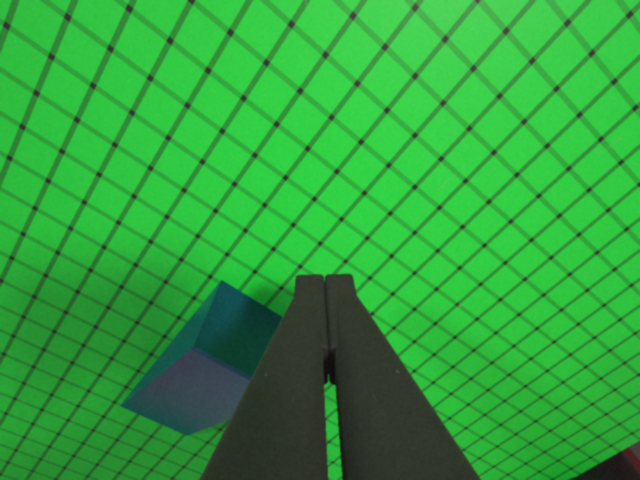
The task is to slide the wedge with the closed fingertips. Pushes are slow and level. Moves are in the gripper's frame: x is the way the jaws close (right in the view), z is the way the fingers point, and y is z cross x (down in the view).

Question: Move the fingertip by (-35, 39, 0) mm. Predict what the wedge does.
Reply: It slides along with almost no turn.
